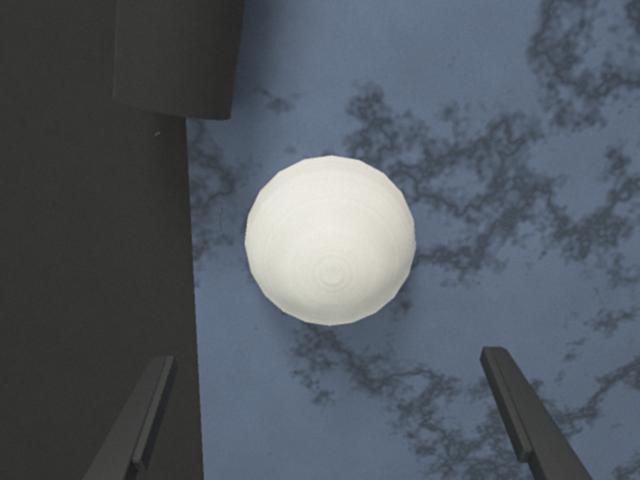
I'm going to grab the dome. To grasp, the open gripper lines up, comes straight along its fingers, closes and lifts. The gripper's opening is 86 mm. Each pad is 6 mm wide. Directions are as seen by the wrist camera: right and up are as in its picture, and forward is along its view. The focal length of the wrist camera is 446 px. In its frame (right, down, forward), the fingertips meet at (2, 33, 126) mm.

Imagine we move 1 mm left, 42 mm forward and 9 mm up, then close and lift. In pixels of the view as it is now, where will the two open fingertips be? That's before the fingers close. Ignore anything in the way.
(210, 308) and (438, 301)

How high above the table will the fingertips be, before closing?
17 mm

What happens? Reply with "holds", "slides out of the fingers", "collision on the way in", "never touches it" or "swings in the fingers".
slides out of the fingers

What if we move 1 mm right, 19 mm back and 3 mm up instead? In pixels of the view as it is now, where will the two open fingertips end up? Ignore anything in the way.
(156, 370) and (514, 360)

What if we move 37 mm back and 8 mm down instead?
(116, 451) and (548, 439)
